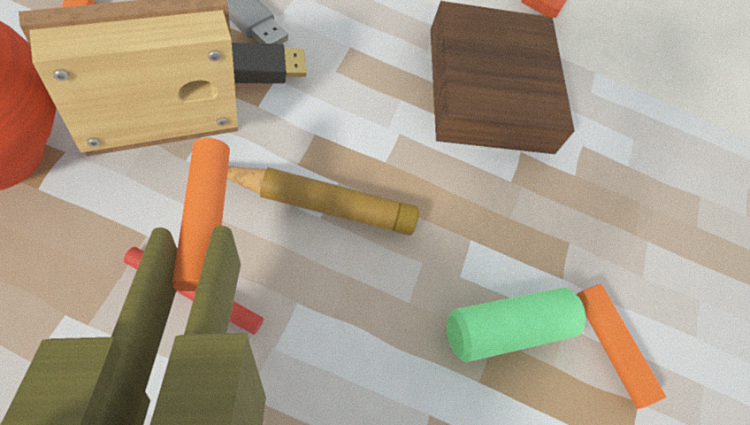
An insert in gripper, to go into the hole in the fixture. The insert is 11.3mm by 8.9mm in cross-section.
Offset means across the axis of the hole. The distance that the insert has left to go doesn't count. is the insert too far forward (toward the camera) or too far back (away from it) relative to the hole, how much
too far forward, 3.4 mm

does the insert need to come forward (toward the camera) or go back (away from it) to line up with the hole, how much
back, 3.4 mm

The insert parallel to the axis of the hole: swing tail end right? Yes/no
Yes

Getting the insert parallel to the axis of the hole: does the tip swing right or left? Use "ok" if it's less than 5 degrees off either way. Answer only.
Left

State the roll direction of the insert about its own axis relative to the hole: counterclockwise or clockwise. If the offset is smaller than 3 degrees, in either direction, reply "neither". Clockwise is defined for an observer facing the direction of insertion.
Counterclockwise

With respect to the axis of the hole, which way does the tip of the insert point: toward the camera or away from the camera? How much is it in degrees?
Away, 0.7 degrees

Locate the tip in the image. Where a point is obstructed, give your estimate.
(211, 147)

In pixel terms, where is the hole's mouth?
(198, 93)

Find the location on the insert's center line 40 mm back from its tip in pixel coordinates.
(196, 267)

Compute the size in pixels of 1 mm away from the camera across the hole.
2.0

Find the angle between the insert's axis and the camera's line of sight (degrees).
57.2 degrees

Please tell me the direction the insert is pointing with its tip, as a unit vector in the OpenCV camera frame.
[-0.03, -0.89, 0.46]

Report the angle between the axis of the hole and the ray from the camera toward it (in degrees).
50.9 degrees

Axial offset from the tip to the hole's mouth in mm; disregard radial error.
24.3 mm

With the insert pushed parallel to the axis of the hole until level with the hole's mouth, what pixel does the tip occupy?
(196, 86)

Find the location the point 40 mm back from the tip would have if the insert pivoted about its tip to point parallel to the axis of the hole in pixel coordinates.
(240, 262)

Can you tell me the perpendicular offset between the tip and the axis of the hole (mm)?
3.4 mm
